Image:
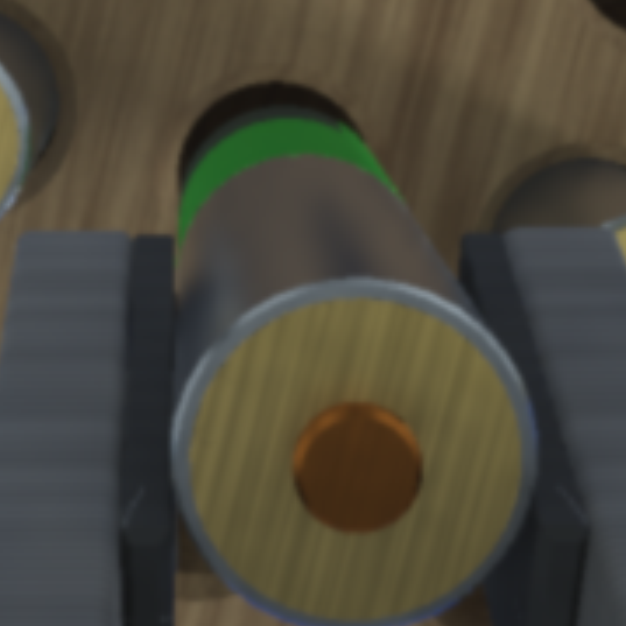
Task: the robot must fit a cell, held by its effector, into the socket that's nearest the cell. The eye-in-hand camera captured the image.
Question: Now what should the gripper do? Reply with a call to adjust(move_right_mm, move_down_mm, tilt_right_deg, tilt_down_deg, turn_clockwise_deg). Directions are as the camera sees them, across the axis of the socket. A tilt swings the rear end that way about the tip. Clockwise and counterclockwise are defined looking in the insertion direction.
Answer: adjust(0.0, 0.0, 0, 0, 0)

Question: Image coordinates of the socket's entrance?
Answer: (275,182)

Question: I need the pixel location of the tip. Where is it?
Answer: (282,208)

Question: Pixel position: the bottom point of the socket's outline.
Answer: (275,279)

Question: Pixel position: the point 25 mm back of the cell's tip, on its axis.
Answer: (308,299)

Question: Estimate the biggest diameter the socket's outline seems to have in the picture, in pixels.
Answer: 199

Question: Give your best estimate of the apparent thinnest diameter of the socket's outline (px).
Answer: 195

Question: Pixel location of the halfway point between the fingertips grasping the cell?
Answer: (314,321)

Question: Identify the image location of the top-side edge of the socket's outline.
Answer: (276,83)

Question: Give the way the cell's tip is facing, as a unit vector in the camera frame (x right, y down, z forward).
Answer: [0.00, -0.11, 0.99]

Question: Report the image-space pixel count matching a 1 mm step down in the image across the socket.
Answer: 13.1

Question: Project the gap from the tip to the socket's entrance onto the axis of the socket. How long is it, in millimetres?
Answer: Can't tell exactly when looking along the axis: probably 1 to 15 mm. A look from the side would settle it.

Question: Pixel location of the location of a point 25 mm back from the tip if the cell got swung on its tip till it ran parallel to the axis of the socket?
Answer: (308,299)

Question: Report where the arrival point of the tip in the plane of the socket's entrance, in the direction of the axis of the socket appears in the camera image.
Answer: (275,181)

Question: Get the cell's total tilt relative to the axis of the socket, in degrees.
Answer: 0
